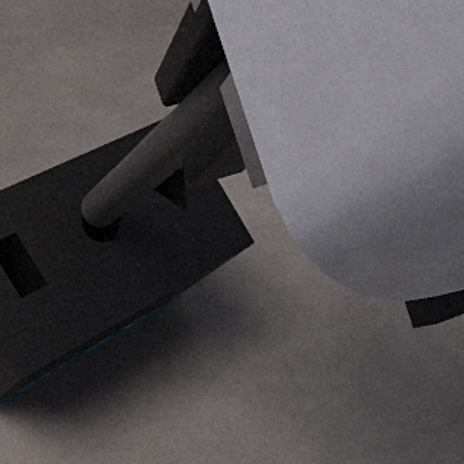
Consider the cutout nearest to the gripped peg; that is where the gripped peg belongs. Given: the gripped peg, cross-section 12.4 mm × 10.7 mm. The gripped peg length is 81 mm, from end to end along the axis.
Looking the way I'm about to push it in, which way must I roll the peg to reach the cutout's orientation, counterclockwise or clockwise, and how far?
Counterclockwise, 12°.
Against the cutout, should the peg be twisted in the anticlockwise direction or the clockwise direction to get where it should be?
anticlockwise
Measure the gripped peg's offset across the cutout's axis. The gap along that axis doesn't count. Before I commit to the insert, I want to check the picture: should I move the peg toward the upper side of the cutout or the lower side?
Move it toward the lower side in the picture.
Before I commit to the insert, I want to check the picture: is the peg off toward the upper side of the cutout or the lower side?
It's off toward the upper side in the picture.
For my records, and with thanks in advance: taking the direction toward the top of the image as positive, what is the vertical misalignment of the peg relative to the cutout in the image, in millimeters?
+2.9 mm
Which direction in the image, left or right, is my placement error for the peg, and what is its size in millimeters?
Left, 1.8 mm
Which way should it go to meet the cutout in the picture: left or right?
Right
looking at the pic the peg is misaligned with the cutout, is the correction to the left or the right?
to the right
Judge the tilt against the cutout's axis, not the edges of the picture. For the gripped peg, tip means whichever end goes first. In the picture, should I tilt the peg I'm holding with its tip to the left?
No
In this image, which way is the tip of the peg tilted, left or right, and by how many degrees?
Left, 3 degrees
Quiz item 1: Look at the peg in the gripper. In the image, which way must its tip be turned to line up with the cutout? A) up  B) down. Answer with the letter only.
B
